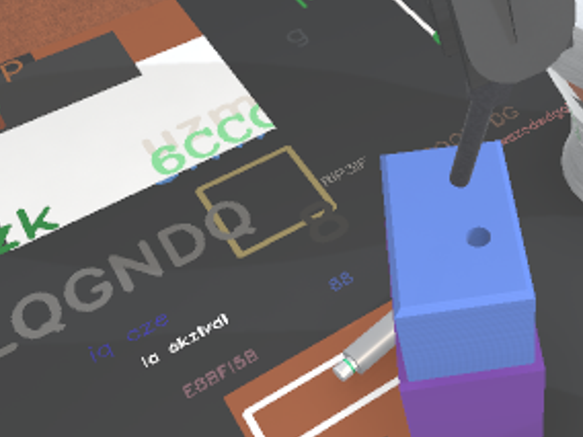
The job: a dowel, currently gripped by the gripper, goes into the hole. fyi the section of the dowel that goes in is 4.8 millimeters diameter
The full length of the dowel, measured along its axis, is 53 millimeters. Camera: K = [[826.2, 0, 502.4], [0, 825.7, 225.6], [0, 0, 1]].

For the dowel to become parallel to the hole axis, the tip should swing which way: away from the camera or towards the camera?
towards
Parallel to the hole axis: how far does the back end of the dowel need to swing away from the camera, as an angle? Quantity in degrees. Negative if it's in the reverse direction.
8.4
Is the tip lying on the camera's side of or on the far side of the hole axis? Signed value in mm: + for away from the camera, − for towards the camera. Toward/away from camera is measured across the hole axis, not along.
8
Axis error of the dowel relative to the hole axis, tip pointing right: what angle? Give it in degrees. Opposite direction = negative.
-12.9
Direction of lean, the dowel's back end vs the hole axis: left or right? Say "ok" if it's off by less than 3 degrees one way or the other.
right
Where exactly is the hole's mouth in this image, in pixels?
(478, 237)
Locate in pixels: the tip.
(459, 178)
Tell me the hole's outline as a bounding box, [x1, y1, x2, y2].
[465, 227, 491, 247]
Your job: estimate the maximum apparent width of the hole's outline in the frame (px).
25 px
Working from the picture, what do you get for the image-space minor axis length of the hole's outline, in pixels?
20 px
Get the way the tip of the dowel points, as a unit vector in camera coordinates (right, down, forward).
[-0.22, 0.51, 0.83]
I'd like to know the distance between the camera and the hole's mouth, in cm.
19.4 cm
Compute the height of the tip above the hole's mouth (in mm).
12 mm
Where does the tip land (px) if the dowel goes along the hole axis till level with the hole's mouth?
(462, 213)
